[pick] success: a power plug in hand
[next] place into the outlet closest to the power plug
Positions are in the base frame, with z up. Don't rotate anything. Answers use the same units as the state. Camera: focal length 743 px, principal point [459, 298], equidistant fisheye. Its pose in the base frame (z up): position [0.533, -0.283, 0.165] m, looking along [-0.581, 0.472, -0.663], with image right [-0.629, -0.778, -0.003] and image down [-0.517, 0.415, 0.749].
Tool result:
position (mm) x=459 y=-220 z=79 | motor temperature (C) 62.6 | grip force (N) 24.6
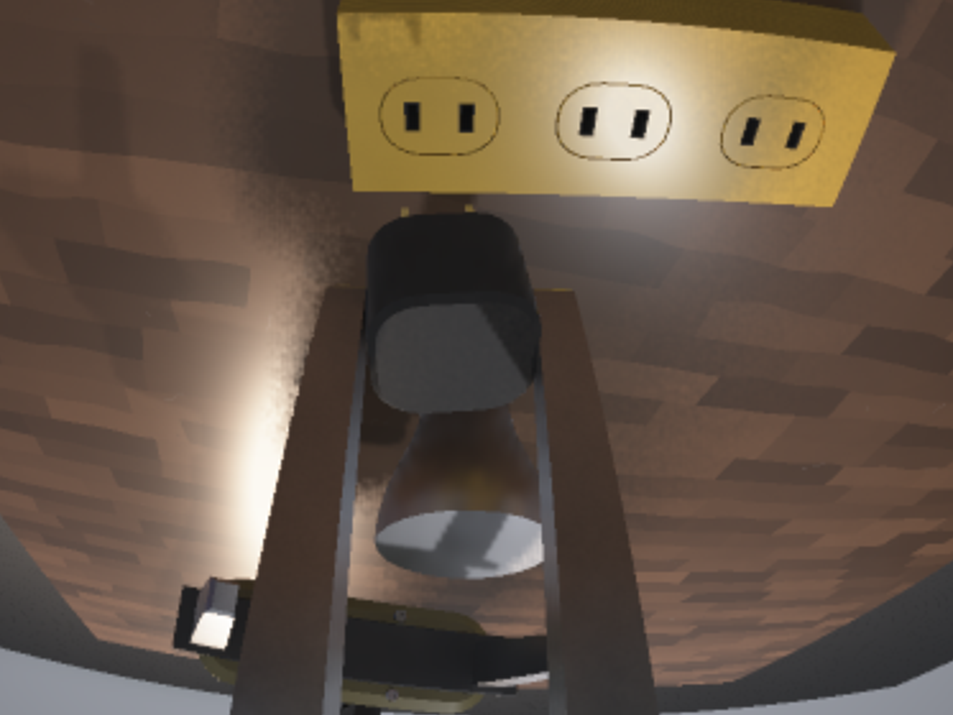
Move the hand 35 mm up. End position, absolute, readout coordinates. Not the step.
x=459 y=-220 z=114

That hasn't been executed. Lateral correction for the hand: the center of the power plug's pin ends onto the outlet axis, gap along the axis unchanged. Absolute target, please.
x=460 y=-220 z=79
